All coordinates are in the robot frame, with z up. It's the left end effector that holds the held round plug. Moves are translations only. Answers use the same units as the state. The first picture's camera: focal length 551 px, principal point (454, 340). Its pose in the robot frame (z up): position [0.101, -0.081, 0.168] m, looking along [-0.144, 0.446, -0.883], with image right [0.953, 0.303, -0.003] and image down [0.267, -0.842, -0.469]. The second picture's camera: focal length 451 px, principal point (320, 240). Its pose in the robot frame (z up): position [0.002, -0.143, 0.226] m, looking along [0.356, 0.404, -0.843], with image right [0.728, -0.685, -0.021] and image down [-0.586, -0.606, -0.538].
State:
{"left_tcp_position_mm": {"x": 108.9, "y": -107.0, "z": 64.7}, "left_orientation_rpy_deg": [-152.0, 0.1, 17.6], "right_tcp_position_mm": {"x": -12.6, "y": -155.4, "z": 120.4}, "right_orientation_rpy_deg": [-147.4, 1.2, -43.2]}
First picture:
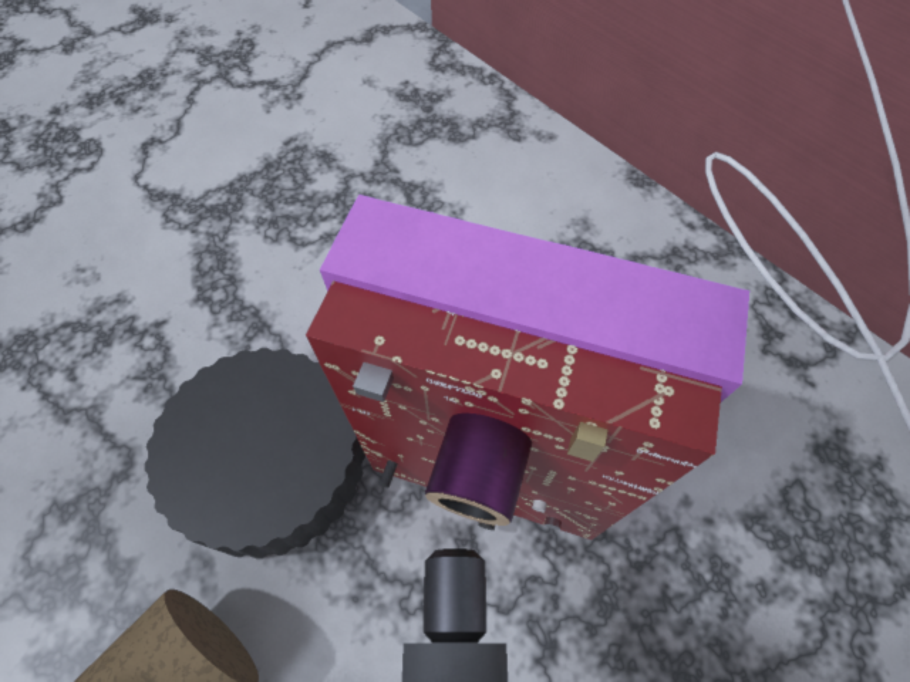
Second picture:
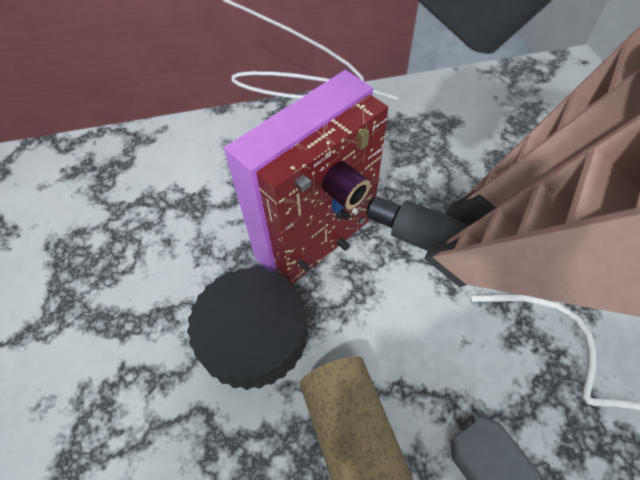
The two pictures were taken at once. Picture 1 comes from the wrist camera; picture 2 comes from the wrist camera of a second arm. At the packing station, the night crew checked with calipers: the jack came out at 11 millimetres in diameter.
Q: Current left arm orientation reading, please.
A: [-152.0, 0.1, 17.6]
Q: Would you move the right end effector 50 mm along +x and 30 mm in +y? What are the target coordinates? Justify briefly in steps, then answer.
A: Now at {"x": -12.6, "y": -155.4, "z": 120.4}
Move by {"x": 50.0, "y": 30.0, "z": 0.0}
x: -12.6 + 50.0 = 37.4
y: -155.4 + 30.0 = -125.4
z: 120.4 + 0.0 = 120.4
=> {"x": 37.4, "y": -125.4, "z": 120.4}
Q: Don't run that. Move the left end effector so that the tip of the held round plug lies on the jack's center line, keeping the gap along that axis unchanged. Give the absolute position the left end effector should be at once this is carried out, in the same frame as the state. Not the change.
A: {"x": 108.9, "y": -107.0, "z": 66.0}
